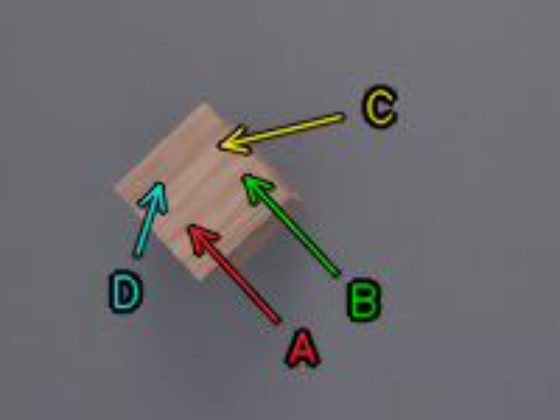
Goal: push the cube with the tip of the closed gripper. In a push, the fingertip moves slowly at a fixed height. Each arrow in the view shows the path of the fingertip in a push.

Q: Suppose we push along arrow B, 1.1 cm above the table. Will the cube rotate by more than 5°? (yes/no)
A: yes
